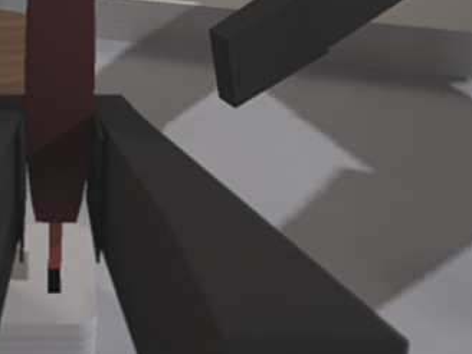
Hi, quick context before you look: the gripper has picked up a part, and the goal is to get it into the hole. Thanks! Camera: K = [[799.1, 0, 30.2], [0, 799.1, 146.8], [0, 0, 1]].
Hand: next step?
It's lined up and straight, so push it straight in.
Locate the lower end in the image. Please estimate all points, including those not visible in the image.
x=54, y=254
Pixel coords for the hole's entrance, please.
x=54, y=277
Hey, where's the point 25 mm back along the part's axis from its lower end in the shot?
x=56, y=165
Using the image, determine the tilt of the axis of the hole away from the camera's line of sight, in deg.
44
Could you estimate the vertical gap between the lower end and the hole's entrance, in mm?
7.5
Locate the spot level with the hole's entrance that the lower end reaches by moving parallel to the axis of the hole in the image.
x=54, y=277
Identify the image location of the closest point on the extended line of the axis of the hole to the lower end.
x=54, y=254
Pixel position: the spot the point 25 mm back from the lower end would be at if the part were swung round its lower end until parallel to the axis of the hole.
x=56, y=165
